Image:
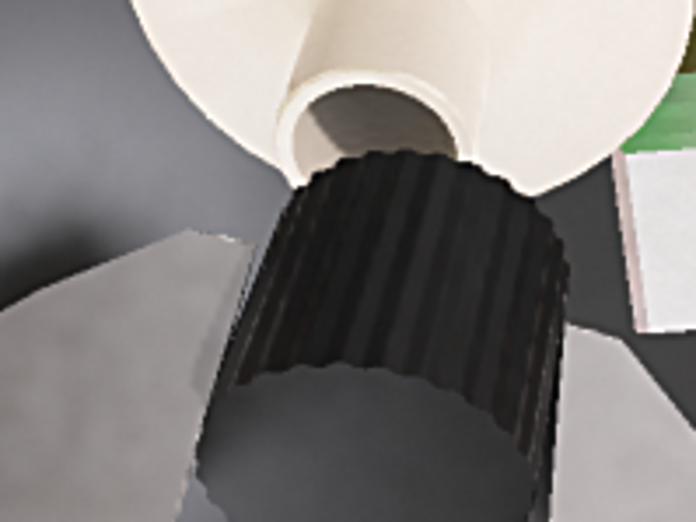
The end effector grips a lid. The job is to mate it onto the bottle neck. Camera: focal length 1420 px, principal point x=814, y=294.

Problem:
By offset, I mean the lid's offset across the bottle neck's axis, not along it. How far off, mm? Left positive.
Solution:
-4 mm
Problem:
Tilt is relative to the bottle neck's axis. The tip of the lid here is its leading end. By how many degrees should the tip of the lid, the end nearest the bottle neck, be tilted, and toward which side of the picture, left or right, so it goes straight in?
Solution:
3° to the left
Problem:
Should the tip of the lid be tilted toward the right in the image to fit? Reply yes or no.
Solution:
no
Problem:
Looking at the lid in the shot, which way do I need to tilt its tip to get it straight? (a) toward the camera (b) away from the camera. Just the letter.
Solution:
b
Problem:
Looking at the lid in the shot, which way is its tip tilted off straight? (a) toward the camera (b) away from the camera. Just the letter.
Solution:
a
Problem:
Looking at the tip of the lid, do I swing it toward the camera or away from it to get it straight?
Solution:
Away
